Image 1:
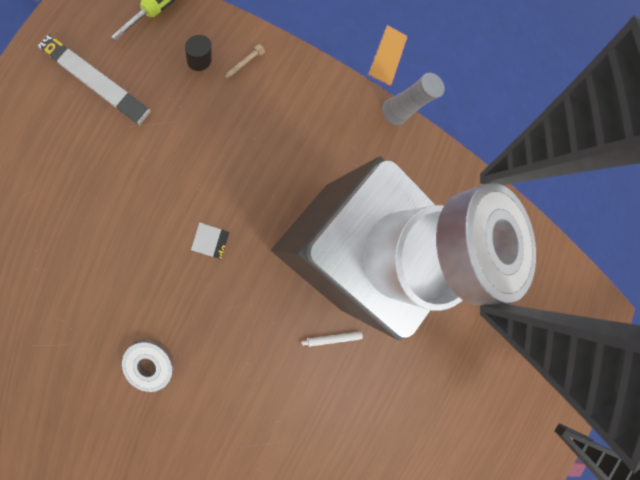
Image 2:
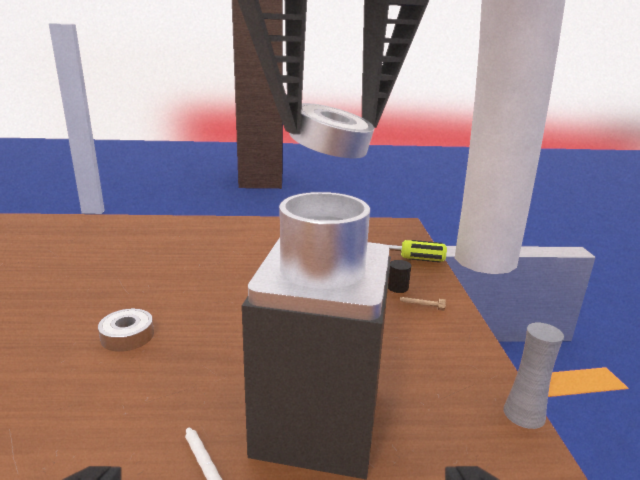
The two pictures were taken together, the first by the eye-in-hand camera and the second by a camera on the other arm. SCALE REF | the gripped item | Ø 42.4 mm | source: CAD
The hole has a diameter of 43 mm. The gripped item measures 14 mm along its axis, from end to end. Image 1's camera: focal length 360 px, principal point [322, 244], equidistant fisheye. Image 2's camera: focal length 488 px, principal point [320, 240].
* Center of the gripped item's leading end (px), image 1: [476, 247]
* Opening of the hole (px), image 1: [442, 258]
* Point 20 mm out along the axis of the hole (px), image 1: [469, 259]
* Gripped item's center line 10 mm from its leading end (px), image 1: [497, 243]
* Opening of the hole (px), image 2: [324, 206]
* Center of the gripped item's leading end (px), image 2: [328, 142]
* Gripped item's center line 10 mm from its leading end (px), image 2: [333, 124]
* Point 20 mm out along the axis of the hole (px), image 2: [326, 170]
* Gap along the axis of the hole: 32.8 mm
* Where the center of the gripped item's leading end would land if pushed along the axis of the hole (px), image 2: [326, 200]
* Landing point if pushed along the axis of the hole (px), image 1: [429, 247]

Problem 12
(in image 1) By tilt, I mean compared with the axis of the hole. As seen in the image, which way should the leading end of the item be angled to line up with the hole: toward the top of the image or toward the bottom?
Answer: top

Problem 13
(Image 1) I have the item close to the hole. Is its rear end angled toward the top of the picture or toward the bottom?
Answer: Top

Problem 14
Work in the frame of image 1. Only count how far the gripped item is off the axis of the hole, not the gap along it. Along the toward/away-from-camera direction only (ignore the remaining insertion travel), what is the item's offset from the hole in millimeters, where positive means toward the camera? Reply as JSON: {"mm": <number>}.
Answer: {"mm": 7.5}

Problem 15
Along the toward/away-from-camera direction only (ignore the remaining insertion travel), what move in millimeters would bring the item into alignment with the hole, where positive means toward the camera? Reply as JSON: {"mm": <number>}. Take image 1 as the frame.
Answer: {"mm": -7.5}

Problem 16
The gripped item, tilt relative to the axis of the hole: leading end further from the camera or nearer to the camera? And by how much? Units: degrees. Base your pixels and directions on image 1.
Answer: Nearer, 10 degrees

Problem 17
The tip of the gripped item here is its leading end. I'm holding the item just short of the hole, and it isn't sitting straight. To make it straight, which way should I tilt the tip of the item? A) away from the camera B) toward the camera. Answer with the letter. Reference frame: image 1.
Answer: A

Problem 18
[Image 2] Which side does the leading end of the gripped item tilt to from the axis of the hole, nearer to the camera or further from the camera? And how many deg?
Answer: Further, 4 degrees
